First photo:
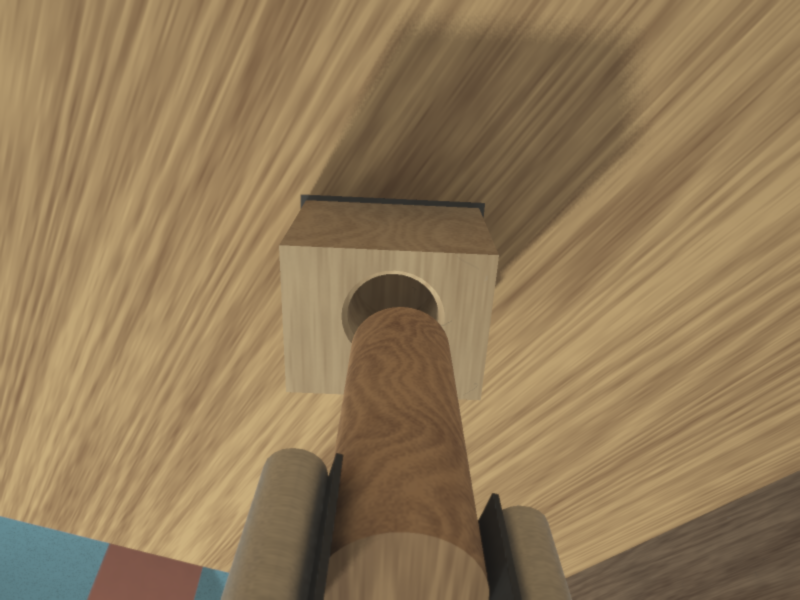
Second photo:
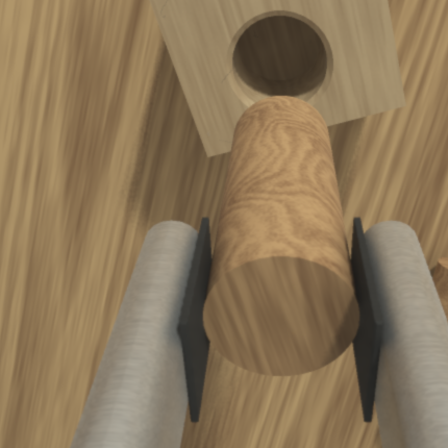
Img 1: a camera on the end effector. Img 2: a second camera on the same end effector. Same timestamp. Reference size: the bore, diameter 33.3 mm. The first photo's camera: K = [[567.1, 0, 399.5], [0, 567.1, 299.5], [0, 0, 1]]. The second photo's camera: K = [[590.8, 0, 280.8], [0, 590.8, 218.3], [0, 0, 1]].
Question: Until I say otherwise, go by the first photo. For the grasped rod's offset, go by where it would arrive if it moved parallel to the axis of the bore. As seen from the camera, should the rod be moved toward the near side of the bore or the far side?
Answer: far

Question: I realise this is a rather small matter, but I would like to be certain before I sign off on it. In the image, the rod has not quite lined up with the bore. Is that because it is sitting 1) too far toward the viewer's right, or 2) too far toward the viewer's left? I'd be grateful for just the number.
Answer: 1
